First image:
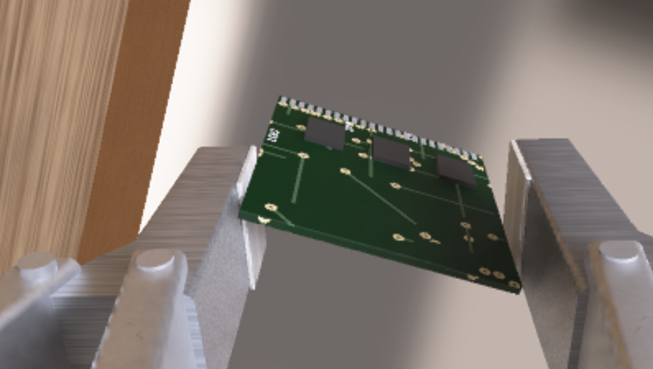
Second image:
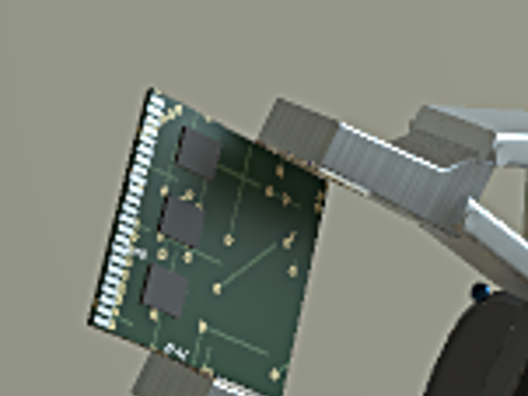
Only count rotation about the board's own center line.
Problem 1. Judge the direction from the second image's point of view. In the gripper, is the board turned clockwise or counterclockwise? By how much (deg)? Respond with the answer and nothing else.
19° counterclockwise

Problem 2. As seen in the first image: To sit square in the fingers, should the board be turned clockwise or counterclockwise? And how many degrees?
19° counterclockwise

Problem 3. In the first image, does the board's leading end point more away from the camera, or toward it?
away
